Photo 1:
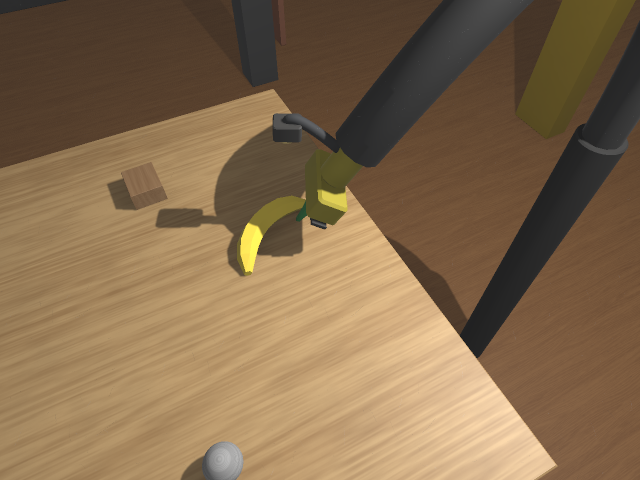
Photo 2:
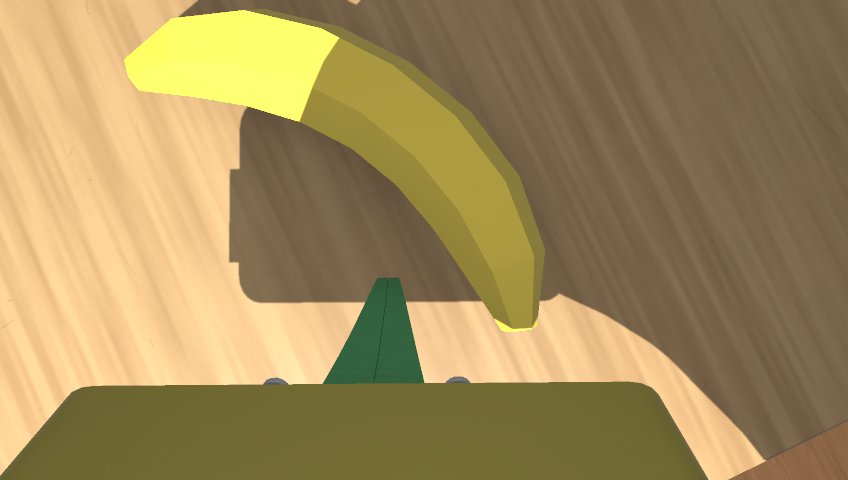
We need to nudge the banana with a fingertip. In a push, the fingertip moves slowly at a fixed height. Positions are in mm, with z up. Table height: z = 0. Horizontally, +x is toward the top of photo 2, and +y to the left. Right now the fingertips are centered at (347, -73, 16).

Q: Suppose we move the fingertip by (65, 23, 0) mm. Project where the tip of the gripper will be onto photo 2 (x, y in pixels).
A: (317, 82)

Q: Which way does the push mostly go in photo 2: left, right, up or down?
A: up

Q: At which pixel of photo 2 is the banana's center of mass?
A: (367, 127)

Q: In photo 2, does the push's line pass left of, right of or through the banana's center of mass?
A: Left of it

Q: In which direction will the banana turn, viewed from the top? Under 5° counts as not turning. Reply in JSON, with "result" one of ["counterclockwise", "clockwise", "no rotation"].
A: {"result": "clockwise"}

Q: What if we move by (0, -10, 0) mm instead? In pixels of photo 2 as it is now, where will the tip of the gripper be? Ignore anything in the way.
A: (420, 282)

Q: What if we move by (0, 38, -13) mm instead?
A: (281, 282)

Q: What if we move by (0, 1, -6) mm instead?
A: (385, 282)

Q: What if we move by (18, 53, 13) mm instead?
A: (204, 224)
